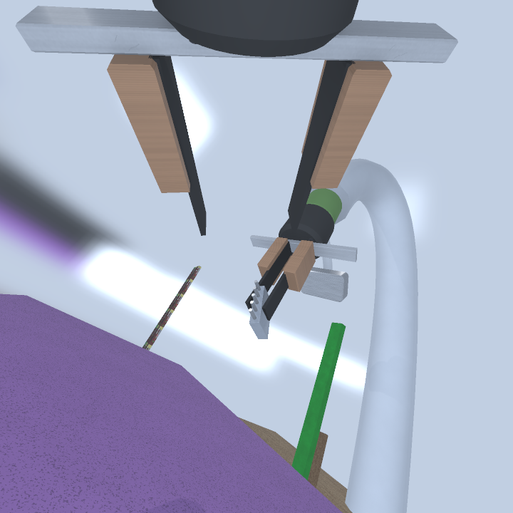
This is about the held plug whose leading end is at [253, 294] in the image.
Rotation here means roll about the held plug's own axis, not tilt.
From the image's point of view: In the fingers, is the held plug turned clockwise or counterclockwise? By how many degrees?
23° counterclockwise

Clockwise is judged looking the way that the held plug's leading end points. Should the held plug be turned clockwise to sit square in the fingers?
no

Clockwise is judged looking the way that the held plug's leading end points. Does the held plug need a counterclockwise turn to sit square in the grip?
yes

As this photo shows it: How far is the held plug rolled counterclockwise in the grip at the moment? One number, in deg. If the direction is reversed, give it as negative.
23
